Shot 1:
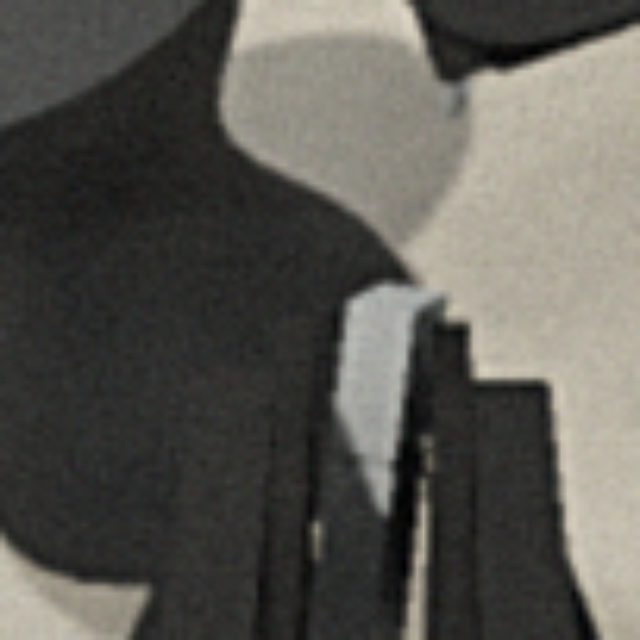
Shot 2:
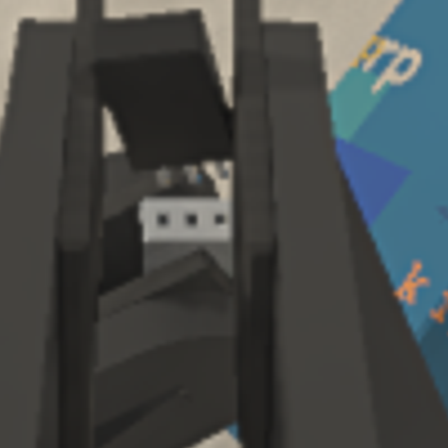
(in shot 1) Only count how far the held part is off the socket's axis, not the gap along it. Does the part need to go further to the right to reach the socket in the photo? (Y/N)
N
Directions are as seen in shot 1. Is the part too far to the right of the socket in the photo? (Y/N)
Y
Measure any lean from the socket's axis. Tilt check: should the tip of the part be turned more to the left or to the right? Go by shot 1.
right
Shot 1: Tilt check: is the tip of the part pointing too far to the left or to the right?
left
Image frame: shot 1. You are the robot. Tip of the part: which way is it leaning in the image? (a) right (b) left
b
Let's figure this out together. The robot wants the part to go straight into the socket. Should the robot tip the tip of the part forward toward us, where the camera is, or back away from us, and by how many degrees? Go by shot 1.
Forward toward us, 9 degrees.
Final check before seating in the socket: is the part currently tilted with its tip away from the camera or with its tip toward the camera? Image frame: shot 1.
It is tilted with its tip 9° away from the camera.
